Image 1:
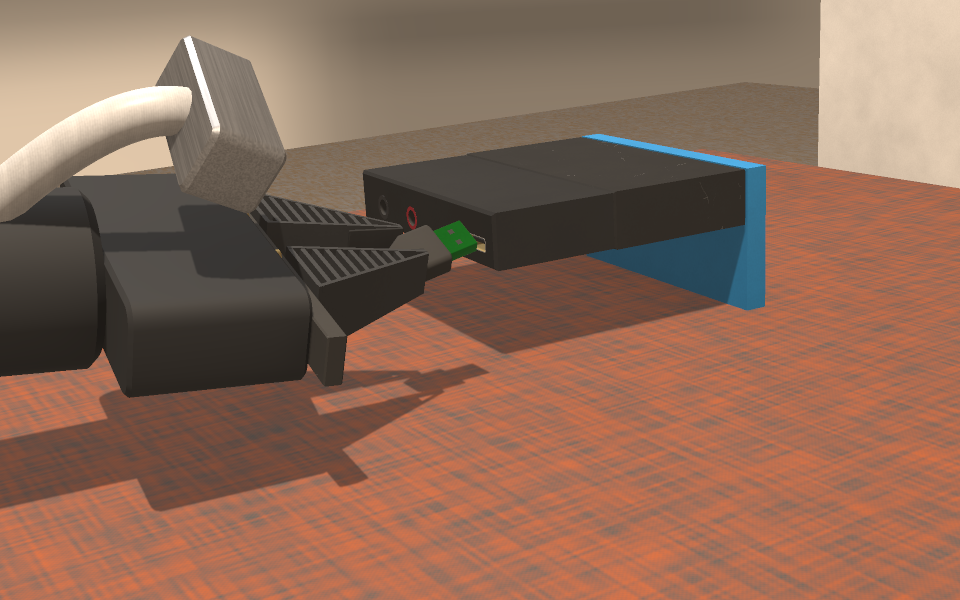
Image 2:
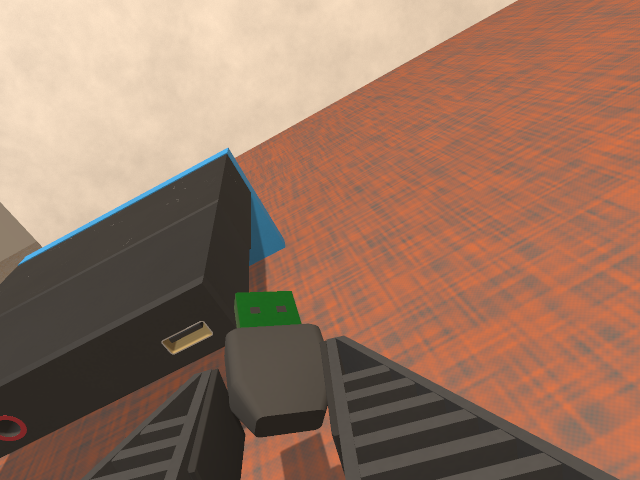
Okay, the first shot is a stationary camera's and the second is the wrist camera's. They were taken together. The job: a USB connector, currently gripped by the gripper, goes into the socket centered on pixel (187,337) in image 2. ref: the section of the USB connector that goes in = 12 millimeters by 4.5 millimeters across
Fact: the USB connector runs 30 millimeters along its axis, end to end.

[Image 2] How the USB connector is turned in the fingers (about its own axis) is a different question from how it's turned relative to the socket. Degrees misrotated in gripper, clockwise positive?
+22.6°
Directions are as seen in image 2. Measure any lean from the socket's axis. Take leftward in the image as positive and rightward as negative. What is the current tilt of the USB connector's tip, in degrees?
8.0°
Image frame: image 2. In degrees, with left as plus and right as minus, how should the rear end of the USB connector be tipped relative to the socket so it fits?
+8.0°
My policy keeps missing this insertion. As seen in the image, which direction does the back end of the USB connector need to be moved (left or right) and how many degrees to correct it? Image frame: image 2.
Left, 8.0 degrees
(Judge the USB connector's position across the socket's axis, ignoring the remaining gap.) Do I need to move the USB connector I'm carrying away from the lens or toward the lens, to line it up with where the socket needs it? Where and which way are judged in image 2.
I need to move it away from the lens.
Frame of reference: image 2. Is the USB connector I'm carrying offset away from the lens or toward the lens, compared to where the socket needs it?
It's offset toward the lens.
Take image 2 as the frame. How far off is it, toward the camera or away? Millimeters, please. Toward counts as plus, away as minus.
+25.8 mm
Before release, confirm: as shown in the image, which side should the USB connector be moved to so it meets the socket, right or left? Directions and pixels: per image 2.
Left
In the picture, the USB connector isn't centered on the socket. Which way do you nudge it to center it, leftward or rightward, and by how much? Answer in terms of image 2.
Leftward, 16.5 mm
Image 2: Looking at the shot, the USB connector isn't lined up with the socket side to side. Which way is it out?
Right
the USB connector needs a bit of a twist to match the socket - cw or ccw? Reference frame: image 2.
ccw
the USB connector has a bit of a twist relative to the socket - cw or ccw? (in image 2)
cw
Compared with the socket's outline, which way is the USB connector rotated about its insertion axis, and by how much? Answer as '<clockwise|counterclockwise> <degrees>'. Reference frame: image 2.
clockwise 34.4
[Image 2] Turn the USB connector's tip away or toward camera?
away
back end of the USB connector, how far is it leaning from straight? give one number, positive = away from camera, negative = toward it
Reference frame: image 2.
+7.9°
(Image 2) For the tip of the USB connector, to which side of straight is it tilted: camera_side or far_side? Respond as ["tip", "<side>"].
["tip", "camera_side"]
